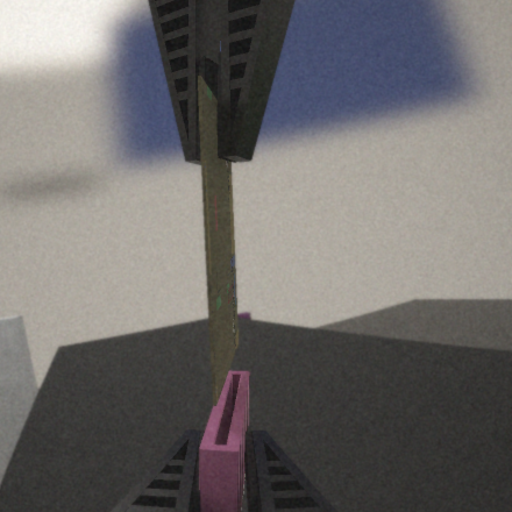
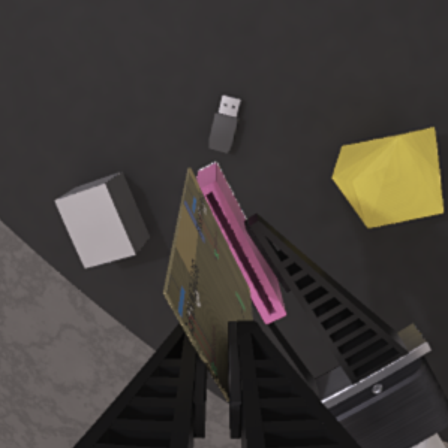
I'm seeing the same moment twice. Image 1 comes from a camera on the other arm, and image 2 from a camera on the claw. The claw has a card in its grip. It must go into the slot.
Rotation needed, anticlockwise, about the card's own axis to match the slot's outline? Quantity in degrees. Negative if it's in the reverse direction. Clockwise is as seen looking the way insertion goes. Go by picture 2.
3
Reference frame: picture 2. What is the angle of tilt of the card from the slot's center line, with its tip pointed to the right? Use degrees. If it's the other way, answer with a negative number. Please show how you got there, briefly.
Tip at (220,231)
50 mm back along its center line: (220,303)
If it were straight, that would be at (220,288)
The difference has a component of 1.8 px to the left
At about 3.6 px/mm, that's 1.8 / 3.6 = 0.5 mm
Its rear end leans asin(0.5 / 50) = 1° that way, so its tip points to the right
Answer: 1
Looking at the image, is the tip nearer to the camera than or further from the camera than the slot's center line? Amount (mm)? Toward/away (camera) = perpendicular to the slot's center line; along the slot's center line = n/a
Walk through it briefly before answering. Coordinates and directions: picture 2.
Picture 2: tip at (220,231), slot at (242,256)
Picture 1: tip at (228,369), slot at (230,401)
Let g be the gap along the axis, d the offset away from picture 2's camera, and s the offset to the right in picture 2
s ≈ -7.5 mm
In picture 2 it looks -10.1 mm out along the axis: 0.36 g + 0.93 d + 0.05 s = -10.1
In picture 1 it looks 10.8 mm out along the axis: 0.93 g - 0.33 d - 0.17 s = 10.8
Solving: g = 5.7 mm, d = -12.7 mm
Answer: Nearer, 12.7 mm
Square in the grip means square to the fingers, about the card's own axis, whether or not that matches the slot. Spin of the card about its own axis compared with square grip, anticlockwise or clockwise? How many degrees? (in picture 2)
Anticlockwise, 24 degrees
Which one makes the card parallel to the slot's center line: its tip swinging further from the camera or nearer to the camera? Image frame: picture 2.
Further
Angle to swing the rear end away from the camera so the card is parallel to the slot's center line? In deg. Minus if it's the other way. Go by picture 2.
-6
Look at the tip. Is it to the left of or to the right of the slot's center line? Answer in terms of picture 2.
Left
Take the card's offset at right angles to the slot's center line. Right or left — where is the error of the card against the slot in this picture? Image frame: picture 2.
Left
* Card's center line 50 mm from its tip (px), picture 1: (221,215)
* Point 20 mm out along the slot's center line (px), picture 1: (231,337)
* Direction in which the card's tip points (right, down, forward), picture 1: [0.04, 0.99, 0.13]
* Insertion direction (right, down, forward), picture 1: [-0.01, 1.00, 0.05]
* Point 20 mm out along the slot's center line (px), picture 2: (244,277)
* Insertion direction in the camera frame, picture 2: [0.00, -0.11, 0.99]
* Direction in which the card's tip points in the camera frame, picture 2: [0.01, -0.21, 0.98]
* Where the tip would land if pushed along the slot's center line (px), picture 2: (220,226)
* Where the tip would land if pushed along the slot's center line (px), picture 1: (228,385)
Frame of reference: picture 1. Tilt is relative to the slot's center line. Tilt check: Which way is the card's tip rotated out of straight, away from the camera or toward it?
The tip is rotated 5° away from the camera.
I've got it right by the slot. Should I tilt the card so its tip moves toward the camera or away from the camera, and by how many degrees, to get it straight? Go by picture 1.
Tip toward the camera, 5°
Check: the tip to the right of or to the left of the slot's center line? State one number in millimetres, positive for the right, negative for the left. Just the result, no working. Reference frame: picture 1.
-0.8
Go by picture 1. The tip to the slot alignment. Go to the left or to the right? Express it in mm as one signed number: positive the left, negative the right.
-0.8
